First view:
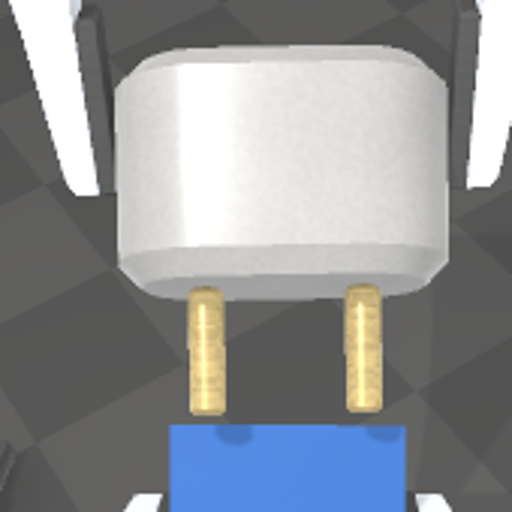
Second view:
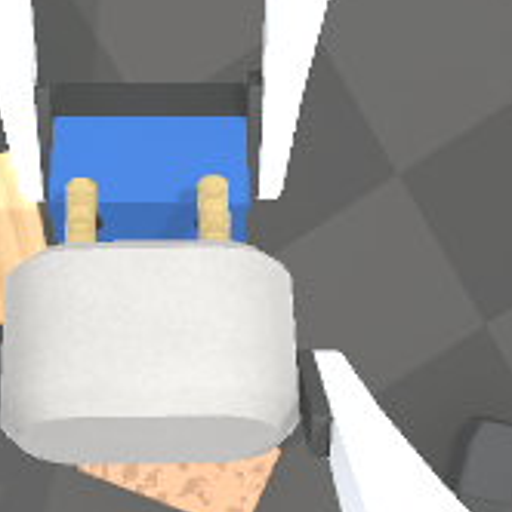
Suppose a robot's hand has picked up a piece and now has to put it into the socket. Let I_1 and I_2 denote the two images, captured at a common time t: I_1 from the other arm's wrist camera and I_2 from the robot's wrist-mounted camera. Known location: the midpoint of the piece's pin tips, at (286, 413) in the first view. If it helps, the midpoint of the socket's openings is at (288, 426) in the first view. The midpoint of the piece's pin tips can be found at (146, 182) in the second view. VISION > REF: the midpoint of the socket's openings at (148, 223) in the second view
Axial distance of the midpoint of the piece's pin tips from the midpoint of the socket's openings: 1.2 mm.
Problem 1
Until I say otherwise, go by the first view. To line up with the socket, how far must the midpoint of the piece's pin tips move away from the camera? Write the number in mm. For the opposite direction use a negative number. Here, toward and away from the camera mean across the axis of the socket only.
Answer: 12.8
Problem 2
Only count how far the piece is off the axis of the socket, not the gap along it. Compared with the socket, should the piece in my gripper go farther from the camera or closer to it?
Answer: It should go farther from the camera.
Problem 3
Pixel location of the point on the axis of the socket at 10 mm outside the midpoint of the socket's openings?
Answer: (288, 350)
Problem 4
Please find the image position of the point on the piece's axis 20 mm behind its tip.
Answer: (283, 247)
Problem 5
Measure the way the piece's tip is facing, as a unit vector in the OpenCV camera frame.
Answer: [0.02, 1.00, 0.05]
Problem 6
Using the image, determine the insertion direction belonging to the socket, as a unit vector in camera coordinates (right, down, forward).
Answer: [0.00, 1.00, 0.06]
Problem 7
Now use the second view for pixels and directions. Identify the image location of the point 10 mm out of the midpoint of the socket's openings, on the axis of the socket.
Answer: (147, 278)
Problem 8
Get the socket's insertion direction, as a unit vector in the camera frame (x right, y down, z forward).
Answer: [0.02, -0.91, 0.40]
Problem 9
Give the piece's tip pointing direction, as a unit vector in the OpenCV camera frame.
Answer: [0.00, -0.92, 0.39]
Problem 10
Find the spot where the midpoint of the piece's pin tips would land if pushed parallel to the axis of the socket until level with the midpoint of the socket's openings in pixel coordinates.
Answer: (147, 175)
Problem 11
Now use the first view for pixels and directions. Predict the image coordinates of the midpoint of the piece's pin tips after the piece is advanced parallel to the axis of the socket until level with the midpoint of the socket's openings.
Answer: (286, 423)
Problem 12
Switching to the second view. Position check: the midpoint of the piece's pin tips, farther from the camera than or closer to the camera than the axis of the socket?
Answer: closer
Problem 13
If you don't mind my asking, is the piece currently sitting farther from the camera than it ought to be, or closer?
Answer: closer
